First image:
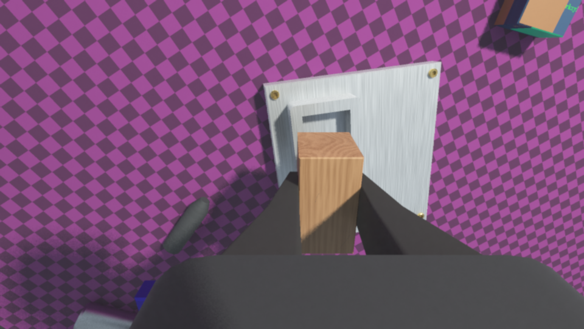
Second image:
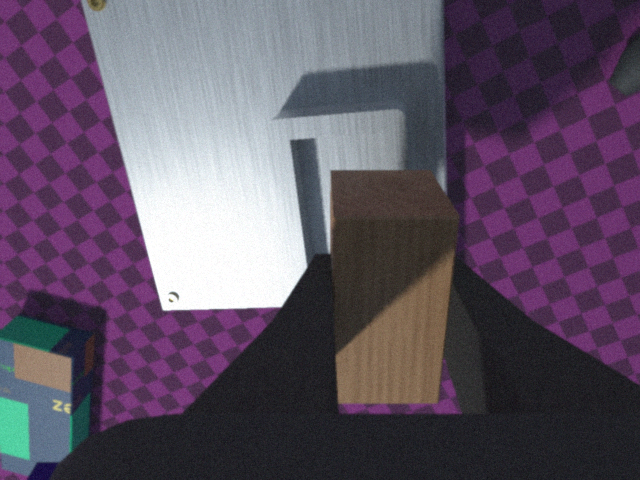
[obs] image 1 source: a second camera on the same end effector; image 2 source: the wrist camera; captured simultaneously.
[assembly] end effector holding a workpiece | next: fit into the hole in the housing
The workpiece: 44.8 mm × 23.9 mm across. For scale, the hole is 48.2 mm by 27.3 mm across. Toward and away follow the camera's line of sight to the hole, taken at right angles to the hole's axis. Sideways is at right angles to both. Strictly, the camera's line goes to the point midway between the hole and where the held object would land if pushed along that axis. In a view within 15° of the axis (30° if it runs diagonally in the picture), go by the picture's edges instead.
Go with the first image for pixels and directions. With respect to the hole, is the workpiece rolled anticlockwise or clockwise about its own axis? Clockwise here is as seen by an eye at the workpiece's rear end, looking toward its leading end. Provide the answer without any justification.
clockwise
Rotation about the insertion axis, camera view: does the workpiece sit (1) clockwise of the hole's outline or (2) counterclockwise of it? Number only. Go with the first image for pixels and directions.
1
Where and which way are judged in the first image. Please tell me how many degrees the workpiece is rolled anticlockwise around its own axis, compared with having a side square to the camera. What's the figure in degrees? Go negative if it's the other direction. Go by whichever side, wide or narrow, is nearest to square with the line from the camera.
-13
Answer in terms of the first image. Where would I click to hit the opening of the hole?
[328, 153]
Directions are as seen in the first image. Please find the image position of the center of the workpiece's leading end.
[321, 175]
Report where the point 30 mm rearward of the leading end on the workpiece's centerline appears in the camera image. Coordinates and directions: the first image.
[328, 208]
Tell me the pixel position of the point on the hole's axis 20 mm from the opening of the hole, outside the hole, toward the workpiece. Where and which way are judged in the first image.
[338, 167]
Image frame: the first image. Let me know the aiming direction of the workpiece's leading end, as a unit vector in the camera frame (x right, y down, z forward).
[0.00, -0.41, 0.91]
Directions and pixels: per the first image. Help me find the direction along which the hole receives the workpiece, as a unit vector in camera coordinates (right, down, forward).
[-0.13, -0.39, 0.91]
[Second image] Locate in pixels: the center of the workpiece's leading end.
[376, 253]
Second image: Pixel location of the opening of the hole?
[343, 214]
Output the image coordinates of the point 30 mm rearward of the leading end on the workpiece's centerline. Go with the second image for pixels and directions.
[390, 316]
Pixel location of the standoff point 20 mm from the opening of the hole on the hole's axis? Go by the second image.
[337, 242]
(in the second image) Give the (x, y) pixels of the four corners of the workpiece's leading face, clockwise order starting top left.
[332, 171], [428, 171], [415, 326], [330, 326]
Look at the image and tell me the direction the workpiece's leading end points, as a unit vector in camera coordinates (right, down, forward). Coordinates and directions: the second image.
[0.00, -0.41, 0.91]
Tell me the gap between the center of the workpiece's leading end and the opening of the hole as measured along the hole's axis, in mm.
27 mm
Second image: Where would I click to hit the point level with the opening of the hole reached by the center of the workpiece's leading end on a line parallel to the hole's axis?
[380, 214]
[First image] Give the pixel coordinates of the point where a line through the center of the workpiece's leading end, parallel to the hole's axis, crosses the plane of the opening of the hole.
[310, 155]
